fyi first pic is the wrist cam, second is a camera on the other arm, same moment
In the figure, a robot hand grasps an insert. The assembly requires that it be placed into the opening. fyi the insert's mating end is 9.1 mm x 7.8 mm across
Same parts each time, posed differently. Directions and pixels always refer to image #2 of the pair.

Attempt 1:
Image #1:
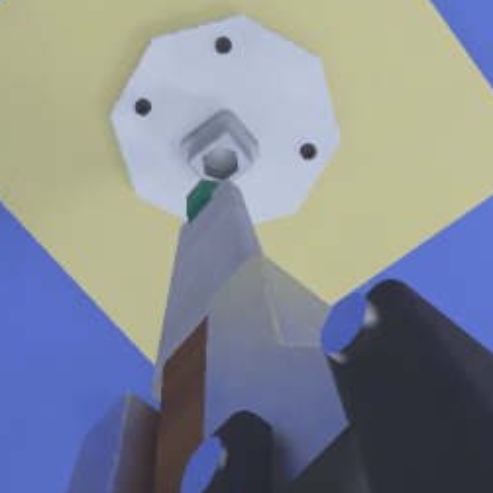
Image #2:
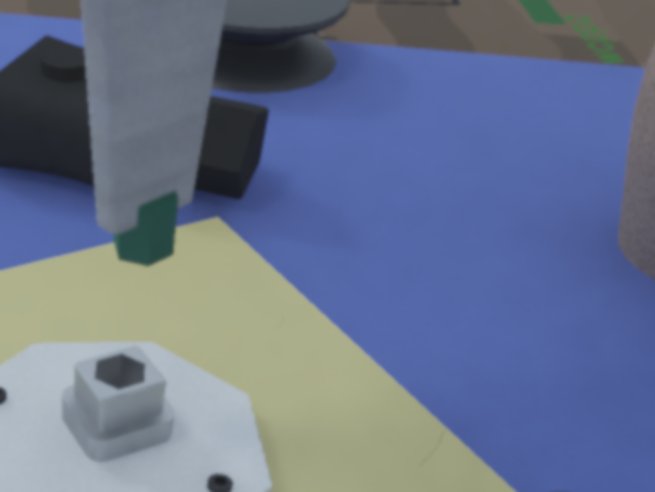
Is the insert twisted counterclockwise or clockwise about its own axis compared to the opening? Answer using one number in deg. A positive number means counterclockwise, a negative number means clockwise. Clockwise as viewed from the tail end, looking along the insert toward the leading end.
12

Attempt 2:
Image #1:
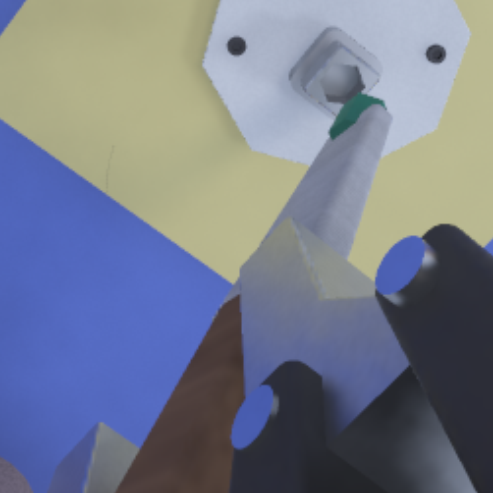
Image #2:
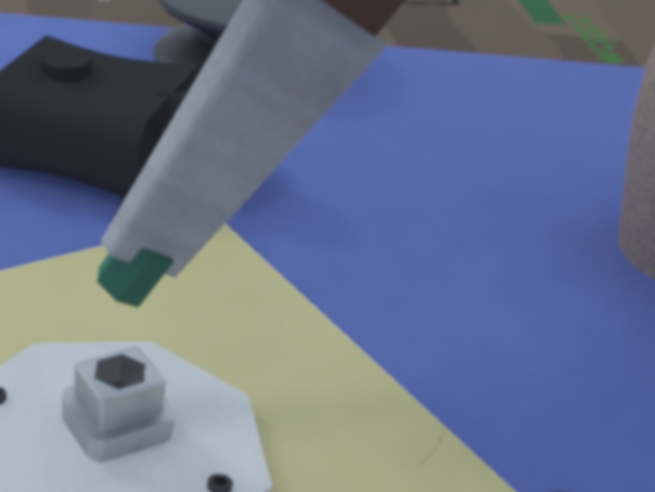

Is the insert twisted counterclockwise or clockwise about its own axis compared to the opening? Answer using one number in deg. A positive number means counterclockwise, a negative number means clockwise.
-2

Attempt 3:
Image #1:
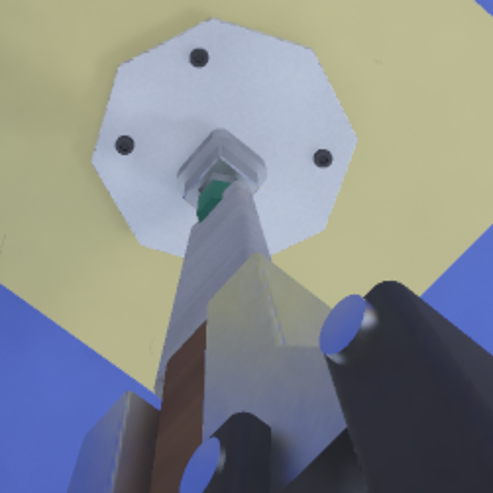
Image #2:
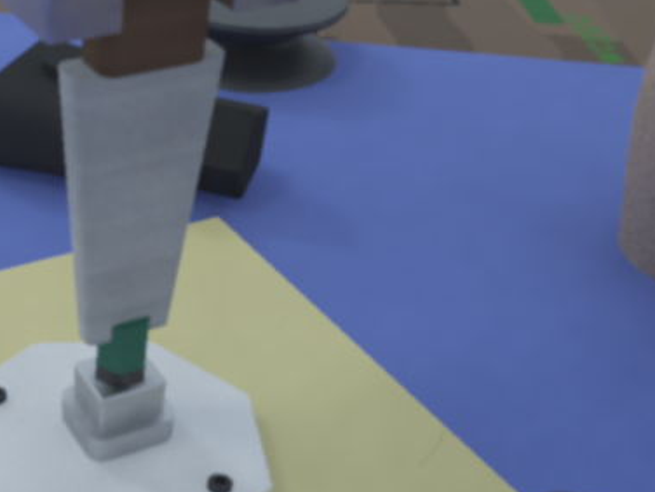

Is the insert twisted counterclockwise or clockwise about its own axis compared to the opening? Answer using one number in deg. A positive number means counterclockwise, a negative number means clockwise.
0

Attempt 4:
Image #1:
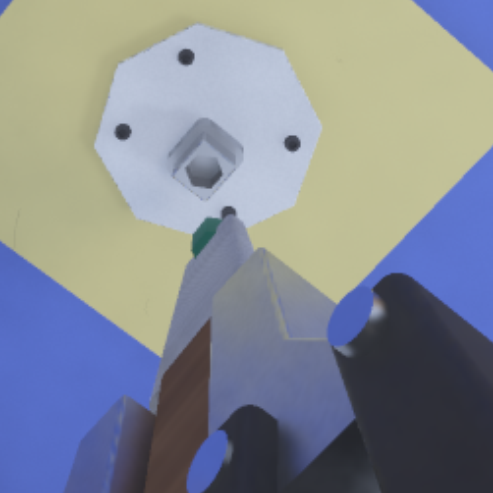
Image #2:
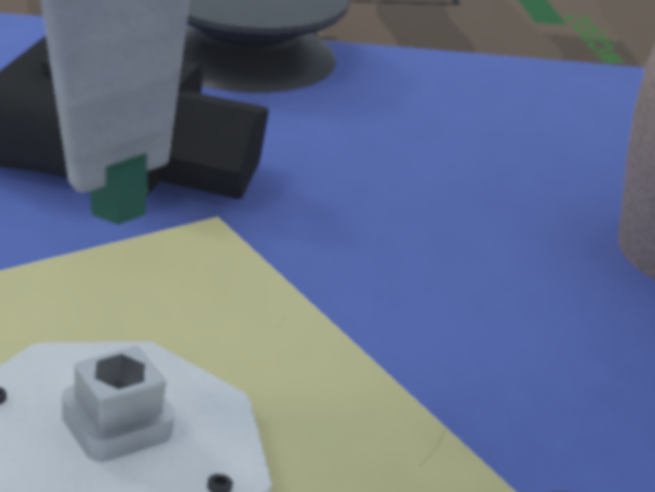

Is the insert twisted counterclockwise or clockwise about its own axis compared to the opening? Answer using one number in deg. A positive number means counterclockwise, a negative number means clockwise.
1

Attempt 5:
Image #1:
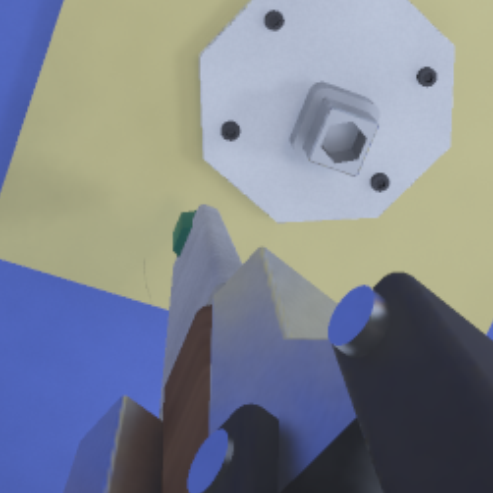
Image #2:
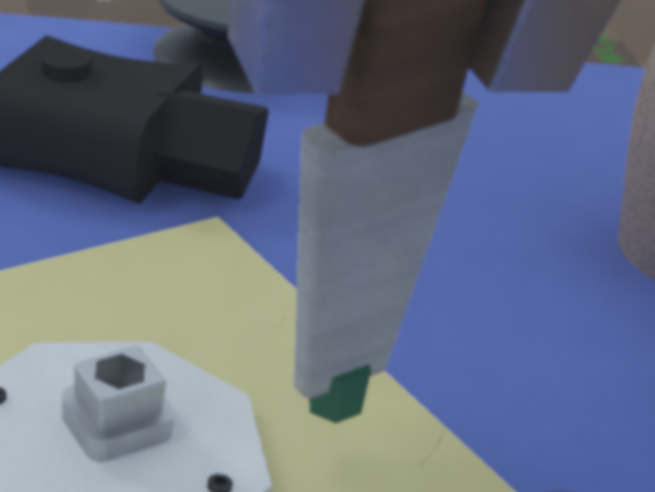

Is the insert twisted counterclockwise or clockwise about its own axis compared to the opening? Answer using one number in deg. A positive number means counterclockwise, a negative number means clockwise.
-3

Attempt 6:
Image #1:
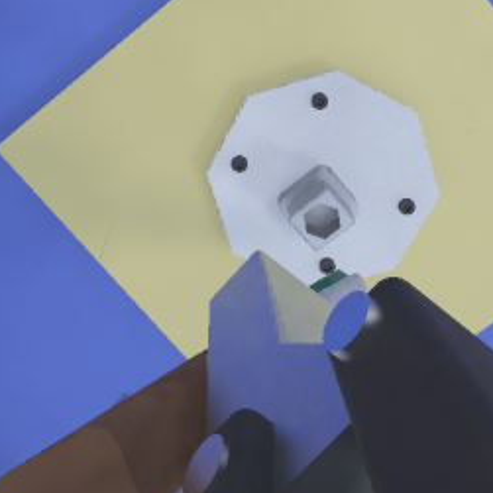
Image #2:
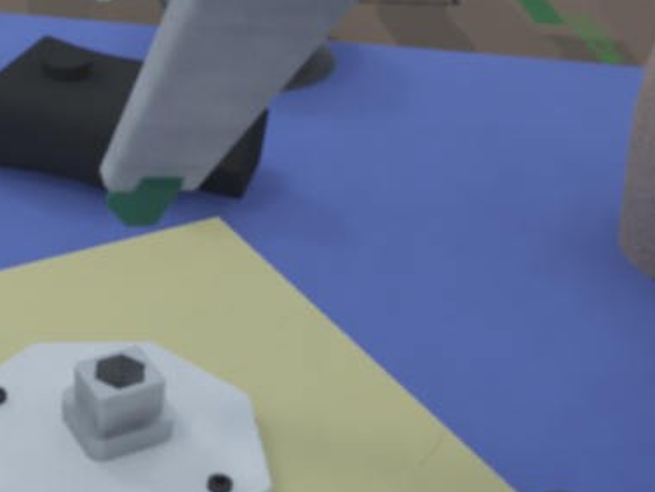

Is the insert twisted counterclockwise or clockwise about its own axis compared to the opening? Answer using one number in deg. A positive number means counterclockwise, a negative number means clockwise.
-5
